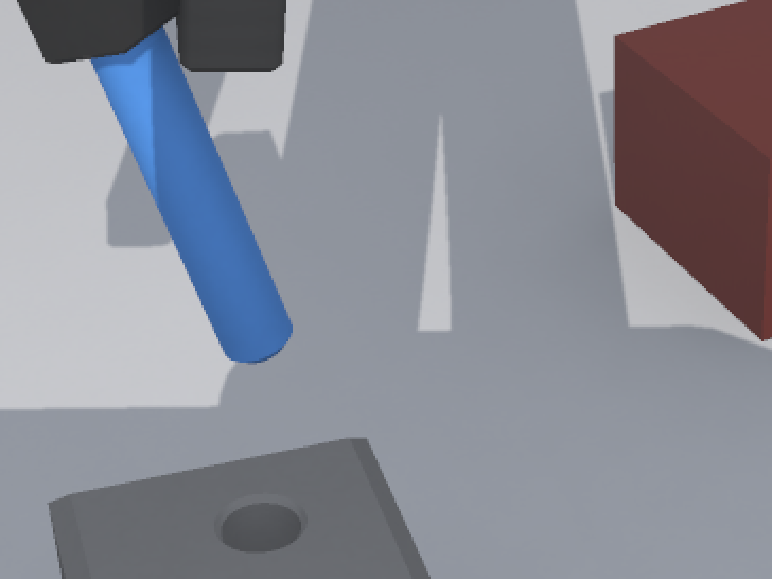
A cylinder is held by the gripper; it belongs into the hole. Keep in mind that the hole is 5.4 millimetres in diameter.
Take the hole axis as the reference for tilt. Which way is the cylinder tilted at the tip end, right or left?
Right
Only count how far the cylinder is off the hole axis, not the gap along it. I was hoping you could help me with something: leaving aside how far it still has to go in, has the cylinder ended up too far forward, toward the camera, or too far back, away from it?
back
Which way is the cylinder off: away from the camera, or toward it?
away
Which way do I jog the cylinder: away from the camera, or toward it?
toward
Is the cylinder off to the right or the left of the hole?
It's off to the right.
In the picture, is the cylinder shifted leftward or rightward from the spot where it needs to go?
It's shifted rightward.
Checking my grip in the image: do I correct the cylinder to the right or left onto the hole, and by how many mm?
Left, 1.4 mm
